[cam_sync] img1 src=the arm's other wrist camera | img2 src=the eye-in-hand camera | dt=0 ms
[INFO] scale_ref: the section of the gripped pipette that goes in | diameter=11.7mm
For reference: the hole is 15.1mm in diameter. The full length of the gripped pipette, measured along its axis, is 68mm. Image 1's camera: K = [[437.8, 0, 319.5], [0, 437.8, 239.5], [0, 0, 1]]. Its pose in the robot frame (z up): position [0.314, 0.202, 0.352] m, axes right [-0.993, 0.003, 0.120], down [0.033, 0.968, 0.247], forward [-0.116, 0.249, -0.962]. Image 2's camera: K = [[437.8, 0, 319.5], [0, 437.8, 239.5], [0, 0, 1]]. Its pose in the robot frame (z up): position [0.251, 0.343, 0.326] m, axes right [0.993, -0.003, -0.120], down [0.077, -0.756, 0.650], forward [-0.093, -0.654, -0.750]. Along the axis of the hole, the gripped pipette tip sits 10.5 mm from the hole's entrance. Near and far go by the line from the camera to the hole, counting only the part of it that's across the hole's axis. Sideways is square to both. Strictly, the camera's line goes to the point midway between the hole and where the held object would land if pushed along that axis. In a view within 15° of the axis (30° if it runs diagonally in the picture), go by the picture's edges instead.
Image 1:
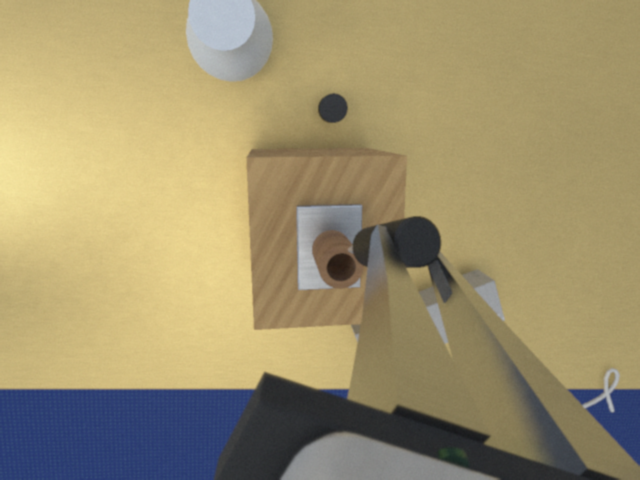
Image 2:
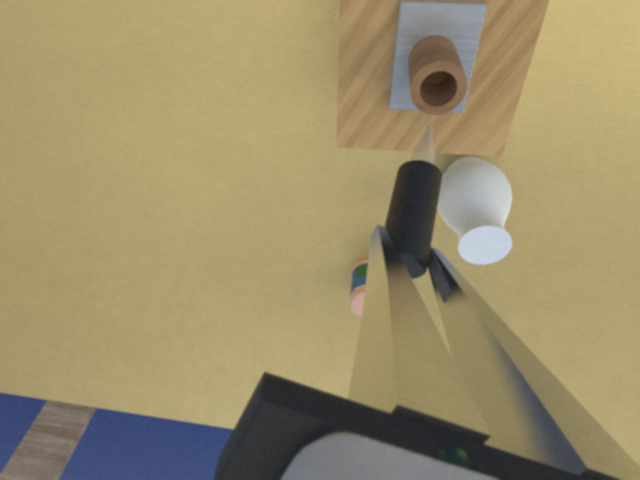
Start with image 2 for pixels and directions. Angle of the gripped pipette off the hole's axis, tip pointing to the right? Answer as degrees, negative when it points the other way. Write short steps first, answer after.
Tip at (429, 127)
50 mm back along its center line: (409, 224)
If it were straight, that would be at (439, 196)
The difference has a component of 35.7 px to the left
At about 2.98 px/mm, that's 35.7 / 2.98 = 12.0 mm
Its back end leans asin(12.0 / 50) = 14° that way, so its tip points to the right
So: 14
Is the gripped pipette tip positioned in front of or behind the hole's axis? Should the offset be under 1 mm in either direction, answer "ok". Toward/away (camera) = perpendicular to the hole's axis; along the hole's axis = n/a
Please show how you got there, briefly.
Image 2: tip at (429, 127), hole at (438, 89)
Image 1: tip at (350, 249), hole at (341, 267)
Let g be the gap along the axis, d the offset away from image 2's camera, and s the offset to the right in image 2
s ≈ -6.3 mm
In image 2 it looks 13.7 mm out along the axis: 0.39 g + 0.92 d + 0.04 s = 13.7
In image 1 it looks -5.3 mm out along the axis: 0.35 g - 0.93 d - 0.15 s = -5.3
Solving: g = 10.6 mm, d = 10.7 mm
So: behind
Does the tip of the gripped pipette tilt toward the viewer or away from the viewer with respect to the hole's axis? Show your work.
Tip at (429, 127)
50 mm back along its center line: (409, 224)
If it were straight, that would be at (439, 196)
The difference has a component of 27.2 px away from the viewer
At about 2.32 px/mm, that's 27.2 / 2.32 = 11.7 mm
Its back end leans asin(11.7 / 50) = 14° that way, so its tip points toward the viewer
So: toward
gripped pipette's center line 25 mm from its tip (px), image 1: (370, 247)
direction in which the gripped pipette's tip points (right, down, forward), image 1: [-0.26, 0.06, 0.96]
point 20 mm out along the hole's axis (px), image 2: (442, 109)
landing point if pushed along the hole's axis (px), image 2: (427, 116)
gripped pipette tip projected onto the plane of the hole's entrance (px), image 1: (346, 244)
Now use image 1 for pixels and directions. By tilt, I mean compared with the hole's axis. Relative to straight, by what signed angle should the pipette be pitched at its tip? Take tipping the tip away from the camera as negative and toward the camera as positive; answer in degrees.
+11°
